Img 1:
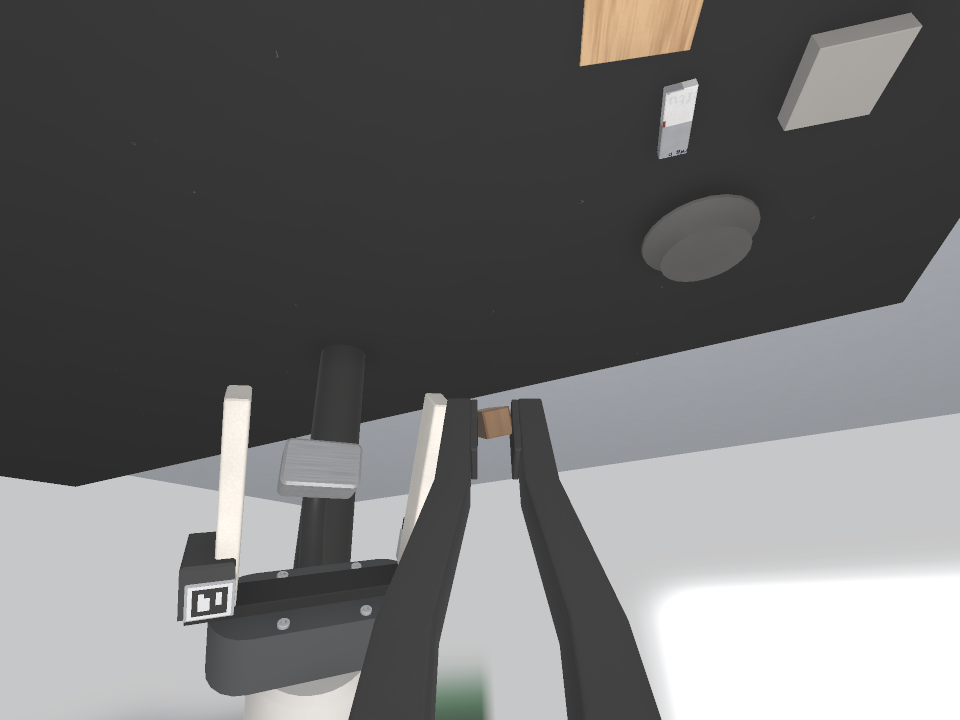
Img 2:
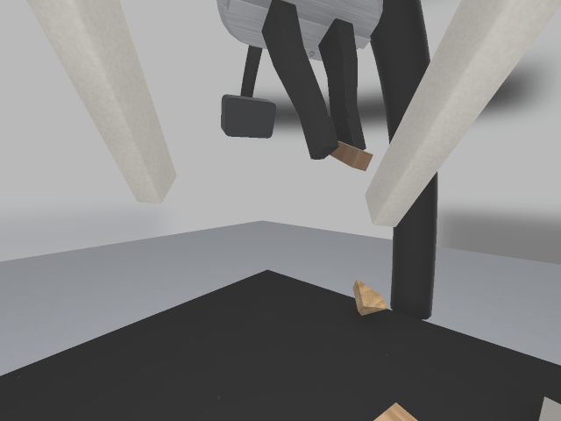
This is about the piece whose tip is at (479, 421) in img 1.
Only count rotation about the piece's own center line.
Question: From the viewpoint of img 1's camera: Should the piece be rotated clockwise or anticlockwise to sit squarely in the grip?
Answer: Clockwise
